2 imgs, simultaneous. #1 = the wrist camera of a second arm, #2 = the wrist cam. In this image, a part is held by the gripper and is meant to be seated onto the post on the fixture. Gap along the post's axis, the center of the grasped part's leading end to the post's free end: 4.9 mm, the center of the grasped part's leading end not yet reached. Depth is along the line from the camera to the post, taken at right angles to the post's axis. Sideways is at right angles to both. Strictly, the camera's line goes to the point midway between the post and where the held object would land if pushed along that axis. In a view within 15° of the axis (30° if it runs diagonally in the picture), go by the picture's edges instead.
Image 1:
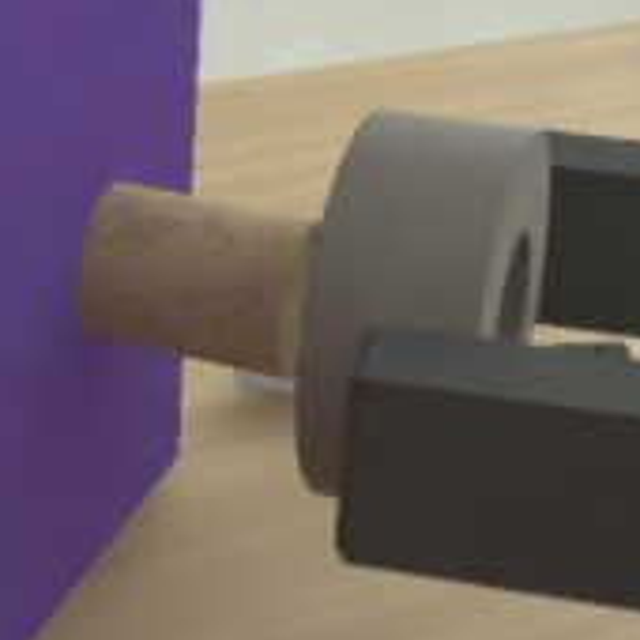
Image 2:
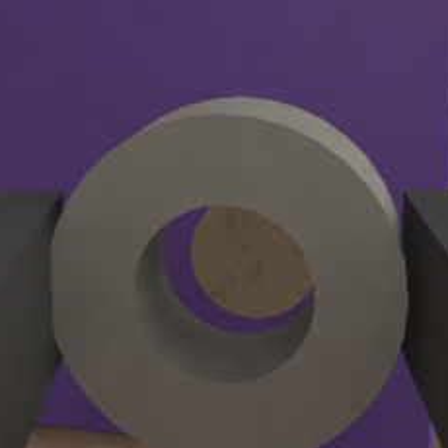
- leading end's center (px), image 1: [350, 301]
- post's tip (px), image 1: [304, 300]
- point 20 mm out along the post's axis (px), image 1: [501, 342]
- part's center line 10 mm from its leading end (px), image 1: [450, 318]
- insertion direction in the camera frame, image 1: [-0.92, -0.19, 0.34]
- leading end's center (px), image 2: [242, 256]
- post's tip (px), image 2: [254, 255]
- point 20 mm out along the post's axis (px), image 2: [227, 310]
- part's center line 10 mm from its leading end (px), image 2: [230, 280]
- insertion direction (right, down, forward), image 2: [0.16, -0.19, 0.97]
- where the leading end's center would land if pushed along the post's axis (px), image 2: [248, 244]
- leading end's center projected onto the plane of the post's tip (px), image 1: [303, 291]
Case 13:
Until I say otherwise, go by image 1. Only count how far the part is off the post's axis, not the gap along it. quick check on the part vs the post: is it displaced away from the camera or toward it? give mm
toward the camera, 1.4 mm
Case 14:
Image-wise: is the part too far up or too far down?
Too far up
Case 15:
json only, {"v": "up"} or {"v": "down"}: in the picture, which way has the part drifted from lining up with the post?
{"v": "up"}
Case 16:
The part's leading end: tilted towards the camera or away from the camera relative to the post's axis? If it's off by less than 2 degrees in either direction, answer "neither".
neither
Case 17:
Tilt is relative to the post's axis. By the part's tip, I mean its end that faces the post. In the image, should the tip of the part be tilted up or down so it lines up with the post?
up
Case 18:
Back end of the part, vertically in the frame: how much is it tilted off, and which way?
2.2°, up
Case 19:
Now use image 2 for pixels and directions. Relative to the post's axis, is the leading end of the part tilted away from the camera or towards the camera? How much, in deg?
2.2 degrees away
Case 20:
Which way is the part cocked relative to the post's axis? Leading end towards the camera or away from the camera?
away
